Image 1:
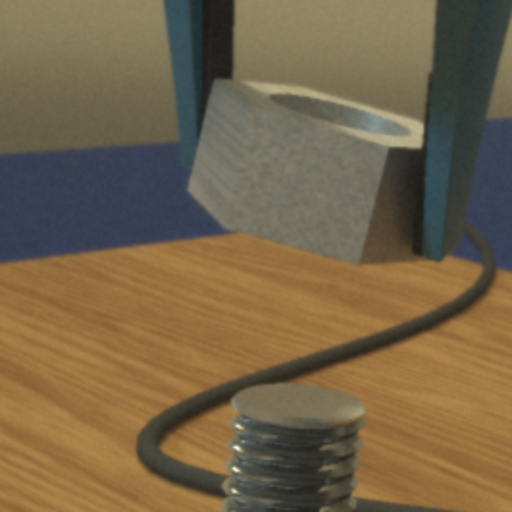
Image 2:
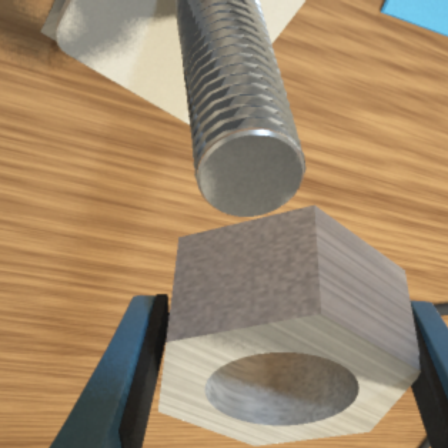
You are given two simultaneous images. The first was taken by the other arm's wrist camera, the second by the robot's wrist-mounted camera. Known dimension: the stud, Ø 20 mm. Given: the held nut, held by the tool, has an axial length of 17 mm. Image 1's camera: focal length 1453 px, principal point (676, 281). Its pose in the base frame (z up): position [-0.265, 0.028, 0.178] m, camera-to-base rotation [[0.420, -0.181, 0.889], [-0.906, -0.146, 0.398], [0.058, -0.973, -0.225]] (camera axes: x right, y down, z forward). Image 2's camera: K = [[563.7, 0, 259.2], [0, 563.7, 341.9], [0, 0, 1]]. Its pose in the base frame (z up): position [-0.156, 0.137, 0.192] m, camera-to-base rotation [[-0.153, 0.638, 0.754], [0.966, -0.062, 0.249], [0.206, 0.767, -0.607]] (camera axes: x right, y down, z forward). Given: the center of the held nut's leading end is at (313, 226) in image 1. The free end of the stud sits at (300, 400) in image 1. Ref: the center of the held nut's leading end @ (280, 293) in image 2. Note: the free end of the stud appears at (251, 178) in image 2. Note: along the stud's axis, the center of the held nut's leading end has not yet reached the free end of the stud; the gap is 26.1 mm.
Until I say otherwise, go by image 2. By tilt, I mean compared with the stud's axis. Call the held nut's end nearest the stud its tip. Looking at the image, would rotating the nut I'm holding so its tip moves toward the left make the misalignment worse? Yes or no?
No
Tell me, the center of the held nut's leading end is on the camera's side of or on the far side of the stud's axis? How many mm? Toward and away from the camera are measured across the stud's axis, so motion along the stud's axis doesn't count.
far side, 0.2 mm
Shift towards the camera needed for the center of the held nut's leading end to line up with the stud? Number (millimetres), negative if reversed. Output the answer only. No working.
0.2
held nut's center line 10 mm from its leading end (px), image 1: (329, 161)
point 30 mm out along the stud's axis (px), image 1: (321, 201)
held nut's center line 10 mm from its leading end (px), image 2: (280, 349)
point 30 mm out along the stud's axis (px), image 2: (278, 314)
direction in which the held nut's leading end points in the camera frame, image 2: [0.01, -0.84, 0.55]
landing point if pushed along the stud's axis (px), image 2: (256, 178)
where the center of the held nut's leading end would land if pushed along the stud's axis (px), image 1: (295, 399)
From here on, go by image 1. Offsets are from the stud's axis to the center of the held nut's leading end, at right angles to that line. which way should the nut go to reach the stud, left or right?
right
